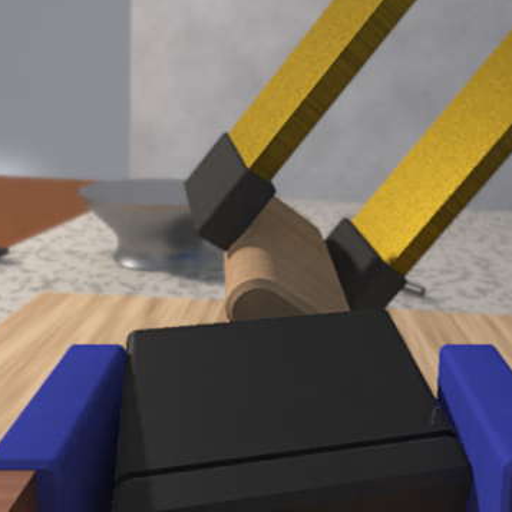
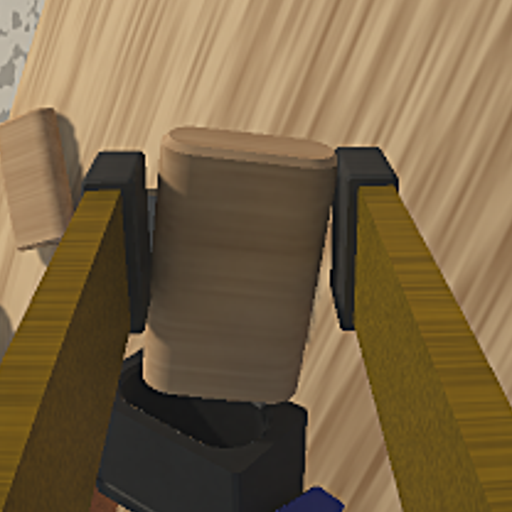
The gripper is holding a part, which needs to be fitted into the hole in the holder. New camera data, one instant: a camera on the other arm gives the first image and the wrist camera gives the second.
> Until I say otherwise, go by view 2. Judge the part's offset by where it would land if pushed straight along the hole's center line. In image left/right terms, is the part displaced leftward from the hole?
No
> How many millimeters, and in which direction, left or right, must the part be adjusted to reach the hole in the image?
4.7 mm, left
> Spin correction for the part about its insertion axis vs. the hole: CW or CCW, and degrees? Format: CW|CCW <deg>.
CW 38
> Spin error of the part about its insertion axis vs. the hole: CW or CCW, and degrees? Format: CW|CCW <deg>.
CCW 38
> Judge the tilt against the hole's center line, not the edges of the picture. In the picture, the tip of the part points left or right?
left
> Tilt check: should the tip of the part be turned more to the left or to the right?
right
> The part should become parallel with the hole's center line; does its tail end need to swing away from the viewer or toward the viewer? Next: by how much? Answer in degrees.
0 degrees
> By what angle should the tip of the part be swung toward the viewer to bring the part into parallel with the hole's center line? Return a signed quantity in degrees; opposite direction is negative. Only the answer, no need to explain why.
0
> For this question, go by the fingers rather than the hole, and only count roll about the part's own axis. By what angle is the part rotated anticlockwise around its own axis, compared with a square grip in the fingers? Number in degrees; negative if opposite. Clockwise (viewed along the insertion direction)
0
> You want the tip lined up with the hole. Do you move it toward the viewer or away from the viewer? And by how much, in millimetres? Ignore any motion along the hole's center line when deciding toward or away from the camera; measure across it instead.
Away, 4.6 mm
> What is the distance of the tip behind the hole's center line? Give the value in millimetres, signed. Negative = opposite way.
-4.6
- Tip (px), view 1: (297, 336)
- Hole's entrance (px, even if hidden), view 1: (261, 375)
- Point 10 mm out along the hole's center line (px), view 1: (252, 327)
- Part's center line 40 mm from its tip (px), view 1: (274, 223)
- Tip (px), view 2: (219, 384)
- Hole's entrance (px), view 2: (191, 400)
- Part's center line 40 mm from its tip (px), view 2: (250, 154)
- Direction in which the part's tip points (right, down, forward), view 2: [-0.12, 0.88, 0.46]
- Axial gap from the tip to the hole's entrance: 6.7 mm
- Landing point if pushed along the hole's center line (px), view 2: (220, 416)
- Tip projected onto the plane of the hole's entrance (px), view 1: (307, 368)
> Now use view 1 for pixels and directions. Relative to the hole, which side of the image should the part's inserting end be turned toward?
Right
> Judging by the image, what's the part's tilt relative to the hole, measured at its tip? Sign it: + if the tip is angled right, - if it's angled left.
-4°
